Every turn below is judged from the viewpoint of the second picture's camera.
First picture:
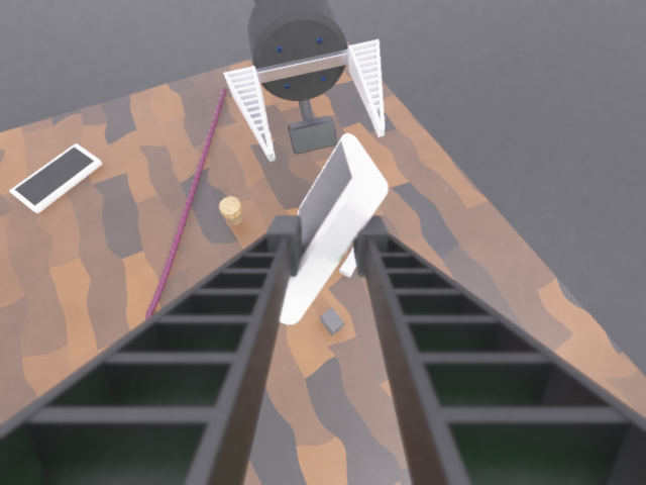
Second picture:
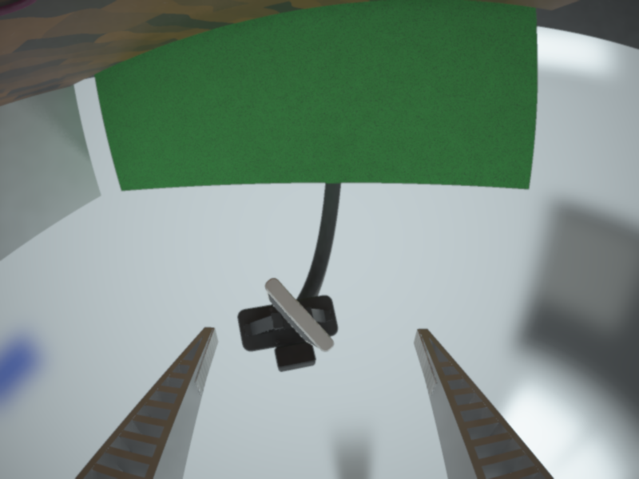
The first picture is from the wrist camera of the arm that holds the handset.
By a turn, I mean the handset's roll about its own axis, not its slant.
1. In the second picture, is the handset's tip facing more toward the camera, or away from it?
Toward

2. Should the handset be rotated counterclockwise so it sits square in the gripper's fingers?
No
